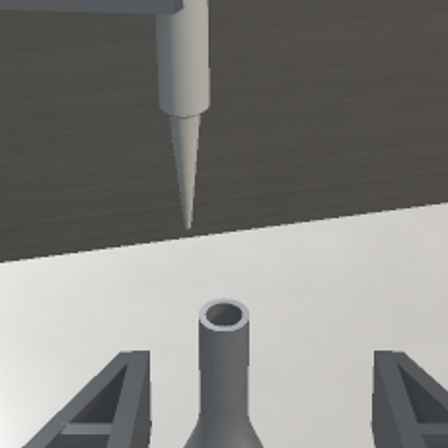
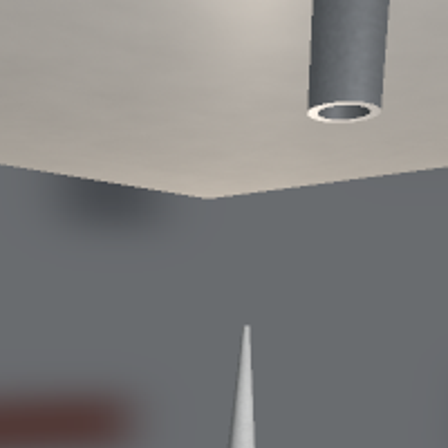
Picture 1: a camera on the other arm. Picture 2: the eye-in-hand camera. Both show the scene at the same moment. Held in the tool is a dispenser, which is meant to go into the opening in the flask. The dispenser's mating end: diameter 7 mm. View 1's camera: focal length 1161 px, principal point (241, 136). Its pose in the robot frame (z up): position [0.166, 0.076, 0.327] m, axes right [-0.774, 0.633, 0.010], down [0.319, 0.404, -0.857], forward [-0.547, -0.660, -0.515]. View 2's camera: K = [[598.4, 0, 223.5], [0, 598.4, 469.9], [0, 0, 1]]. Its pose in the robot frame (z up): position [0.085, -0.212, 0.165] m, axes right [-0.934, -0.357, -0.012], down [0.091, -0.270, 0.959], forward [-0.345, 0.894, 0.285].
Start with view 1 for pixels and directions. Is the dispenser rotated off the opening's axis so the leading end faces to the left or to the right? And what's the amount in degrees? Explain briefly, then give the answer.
Leading end at (187, 227)
50 mm back along its center line: (182, 32)
If it were straight, that would be at (184, 30)
The difference has a component of 2.4 px to the left
At about 4.84 px/mm, that's 2.4 / 4.84 = 0.5 mm
Its back end leans asin(0.5 / 50) = 1° that way, so its leading end points to the right
So: 1° right
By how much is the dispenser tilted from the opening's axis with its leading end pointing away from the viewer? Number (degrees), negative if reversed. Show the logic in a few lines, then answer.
Leading end at (187, 227)
50 mm back along its center line: (182, 32)
If it were straight, that would be at (184, 30)
The difference has a component of 1.7 px toward the viewer
At about 2.11 px/mm, that's 1.7 / 2.11 = 0.8 mm
Its back end leans asin(0.8 / 50) = 1° that way, so its leading end points away from the viewer
So: 1
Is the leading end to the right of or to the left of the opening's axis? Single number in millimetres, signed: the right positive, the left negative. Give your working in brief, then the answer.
Leading end at (187, 227), opening at (224, 314)
Gap along the axis ≈ 38.0 mm
Pushed straight in, it lands at (190, 353)
Its miss has a component of 34.4 px to the left
Scale that way ≈ 3.97 px/mm
Offset = 34.4 / 3.97 = 8.7 mm
So: -8.7
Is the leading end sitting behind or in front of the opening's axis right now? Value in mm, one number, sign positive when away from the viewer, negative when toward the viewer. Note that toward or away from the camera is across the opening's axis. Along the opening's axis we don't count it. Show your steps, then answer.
View 1: leading end at (187, 227), opening at (224, 314)
View 2: leading end at (246, 326), opening at (343, 112)
Let g be the gap along the axis, d the offset away from view 1's camera, and s the offset to the right in view 1
s ≈ -8.6 mm
In view 1 it looks 19.8 mm out along the axis: 0.77 g + 0.64 d + 0.01 s = 19.8
In view 2 it looks -16.7 mm across the axis (right is positive): 0.93 d + 0.37 s = -16.7
Solving: g = 37.9 mm, d = -14.5 mm
So: -14.5
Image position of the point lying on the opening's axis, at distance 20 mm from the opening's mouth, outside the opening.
(224, 252)
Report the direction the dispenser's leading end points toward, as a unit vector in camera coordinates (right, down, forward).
[0.00, 0.85, 0.53]
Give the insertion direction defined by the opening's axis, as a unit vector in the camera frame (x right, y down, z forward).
[-0.01, 0.86, 0.51]
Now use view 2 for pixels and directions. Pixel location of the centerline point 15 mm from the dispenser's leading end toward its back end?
(243, 400)
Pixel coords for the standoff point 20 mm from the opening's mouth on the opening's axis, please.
(336, 230)
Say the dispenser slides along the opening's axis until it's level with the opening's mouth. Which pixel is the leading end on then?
(250, 111)
